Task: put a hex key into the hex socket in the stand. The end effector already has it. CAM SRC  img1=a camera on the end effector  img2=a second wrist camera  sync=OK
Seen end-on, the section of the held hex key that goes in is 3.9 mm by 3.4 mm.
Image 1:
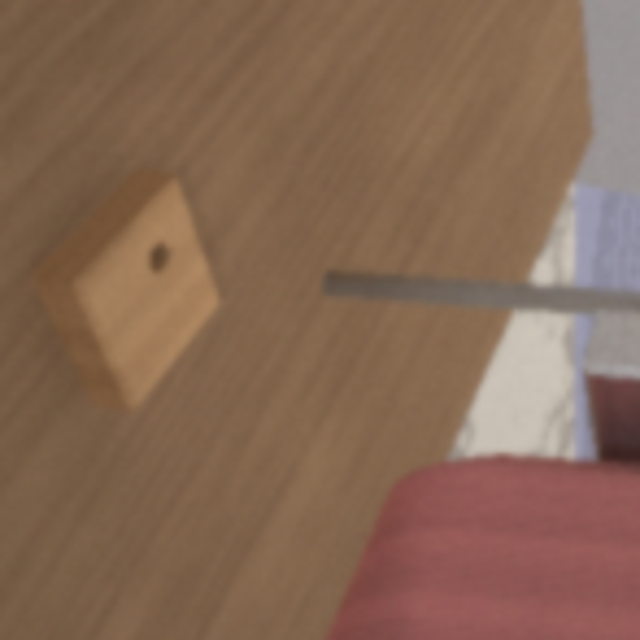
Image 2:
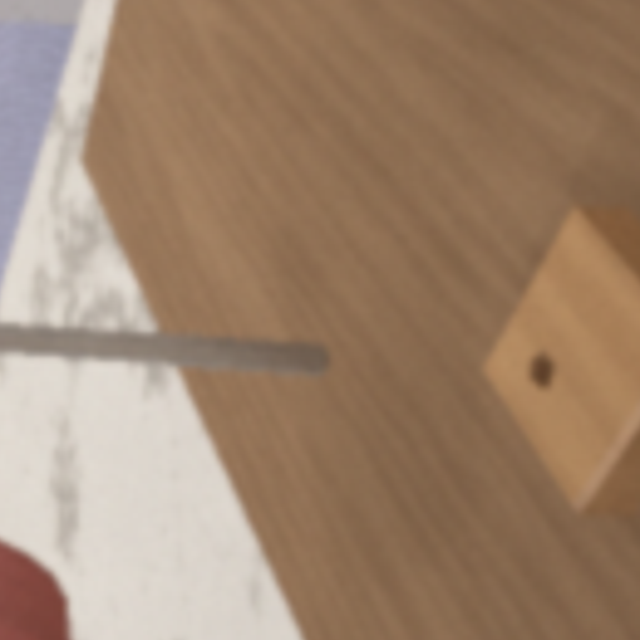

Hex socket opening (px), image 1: [160, 257]
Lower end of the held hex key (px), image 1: [325, 283]
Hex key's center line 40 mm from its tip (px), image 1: [598, 302]
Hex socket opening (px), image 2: [539, 371]
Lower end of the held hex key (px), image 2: [324, 360]
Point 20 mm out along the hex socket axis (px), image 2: [375, 363]
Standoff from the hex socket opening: 26 mm
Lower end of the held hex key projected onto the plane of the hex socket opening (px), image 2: [535, 369]
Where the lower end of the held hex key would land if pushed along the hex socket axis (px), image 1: [162, 252]
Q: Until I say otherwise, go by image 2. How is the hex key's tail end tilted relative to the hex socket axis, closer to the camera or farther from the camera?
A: Farther
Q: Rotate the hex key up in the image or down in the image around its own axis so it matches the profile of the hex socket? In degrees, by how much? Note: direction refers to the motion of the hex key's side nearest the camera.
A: Unclear from this view: probably between 10° up and 28° down. I'd look again from closer, or from another side.
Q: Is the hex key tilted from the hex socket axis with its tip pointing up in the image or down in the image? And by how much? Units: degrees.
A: Down, 1°
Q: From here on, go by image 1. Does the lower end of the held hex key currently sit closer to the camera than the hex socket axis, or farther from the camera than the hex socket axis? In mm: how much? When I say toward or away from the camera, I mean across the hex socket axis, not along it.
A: 0 mm
